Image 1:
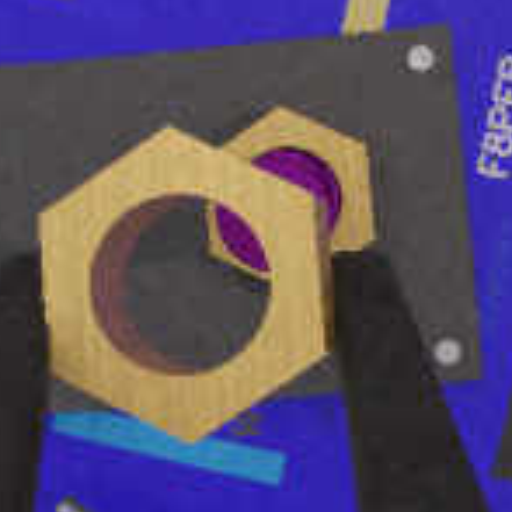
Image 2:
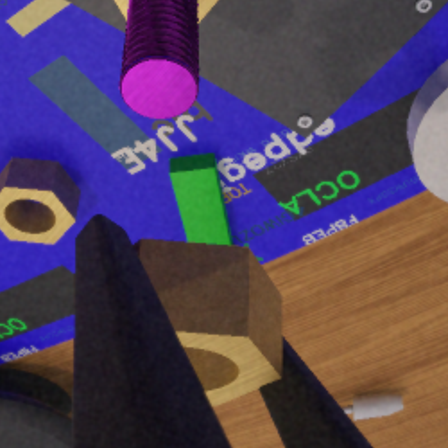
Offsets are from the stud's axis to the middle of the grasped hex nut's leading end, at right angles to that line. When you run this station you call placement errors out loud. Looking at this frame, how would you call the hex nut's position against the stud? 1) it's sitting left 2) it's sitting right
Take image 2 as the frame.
2
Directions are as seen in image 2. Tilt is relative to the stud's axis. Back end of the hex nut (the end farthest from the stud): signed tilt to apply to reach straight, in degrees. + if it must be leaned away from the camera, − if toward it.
-7°
